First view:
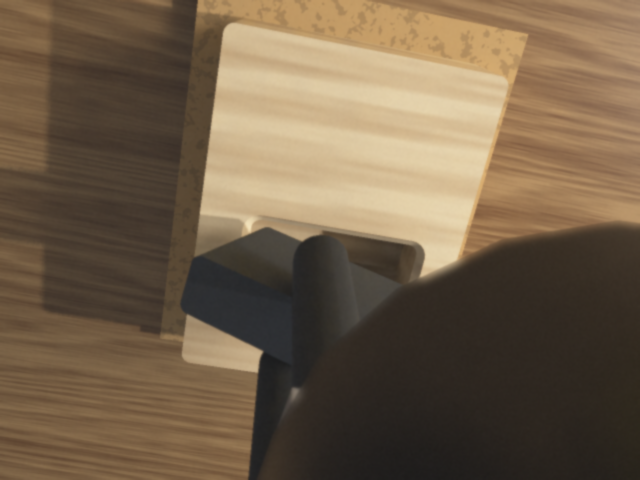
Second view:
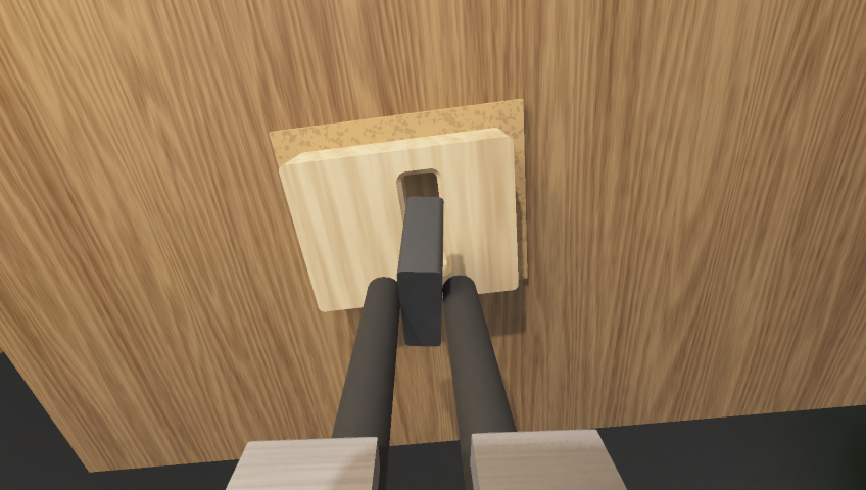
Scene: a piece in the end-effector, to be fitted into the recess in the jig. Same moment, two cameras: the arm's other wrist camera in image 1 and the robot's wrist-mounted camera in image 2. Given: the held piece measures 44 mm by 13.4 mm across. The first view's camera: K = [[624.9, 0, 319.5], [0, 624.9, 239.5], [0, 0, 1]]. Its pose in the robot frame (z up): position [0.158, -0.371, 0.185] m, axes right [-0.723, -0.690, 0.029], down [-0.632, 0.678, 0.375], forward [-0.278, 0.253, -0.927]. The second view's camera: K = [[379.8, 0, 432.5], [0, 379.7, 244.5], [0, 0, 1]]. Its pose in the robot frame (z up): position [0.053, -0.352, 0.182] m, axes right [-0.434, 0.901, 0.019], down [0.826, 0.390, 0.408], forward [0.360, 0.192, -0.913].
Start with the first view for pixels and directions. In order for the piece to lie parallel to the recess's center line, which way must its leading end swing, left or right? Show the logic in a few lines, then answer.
Leading end at [332, 282]
30 mm back along its center line: [287, 319]
If it were straight, that would be at [339, 346]
The difference has a component of 48.5 px left
At about 4.91 px/mm, that's 48.5 / 4.91 = 9.9 mm
Its back end leans asin(9.9 / 30) = 19° that way, so its leading end points right
Final answer: Left

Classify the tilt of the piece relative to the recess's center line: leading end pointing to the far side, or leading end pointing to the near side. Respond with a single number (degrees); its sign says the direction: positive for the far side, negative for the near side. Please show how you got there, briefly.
Leading end at [332, 282]
30 mm back along its center line: [287, 319]
If it were straight, that would be at [339, 346]
The difference has a component of 26.4 px to the near side
At about 4.28 px/mm, that's 26.4 / 4.28 = 6.2 mm
Its back end leans asin(6.2 / 30) = 12° that way, so its leading end points to the far side
Final answer: 12

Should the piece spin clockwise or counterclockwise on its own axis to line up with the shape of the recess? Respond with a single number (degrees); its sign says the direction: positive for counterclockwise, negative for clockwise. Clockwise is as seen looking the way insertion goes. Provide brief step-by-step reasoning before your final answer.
Across its leading end, its midline runs from [255, 247] to [414, 318]
Matched to the recess, that would run from [252, 257] to [417, 309]
So it's rolled about 7° clockwise
Final answer: 7

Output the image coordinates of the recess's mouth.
[331, 260]

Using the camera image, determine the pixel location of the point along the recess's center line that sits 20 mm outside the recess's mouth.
[335, 294]

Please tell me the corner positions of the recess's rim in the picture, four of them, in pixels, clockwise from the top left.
[251, 220], [420, 249], [406, 297], [243, 271]

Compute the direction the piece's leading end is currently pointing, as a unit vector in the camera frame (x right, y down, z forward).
[0.32, -0.19, 0.93]

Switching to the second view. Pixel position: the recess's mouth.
[425, 227]

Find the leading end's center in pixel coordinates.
[426, 240]

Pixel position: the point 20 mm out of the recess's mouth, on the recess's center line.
[425, 246]

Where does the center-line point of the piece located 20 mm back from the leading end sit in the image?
[423, 280]

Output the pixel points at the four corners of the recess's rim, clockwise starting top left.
[400, 177], [436, 172], [448, 271], [416, 275]

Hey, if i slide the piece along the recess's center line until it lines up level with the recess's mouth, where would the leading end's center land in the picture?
[426, 227]

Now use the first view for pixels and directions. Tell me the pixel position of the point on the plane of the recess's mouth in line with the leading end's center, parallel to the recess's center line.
[329, 260]
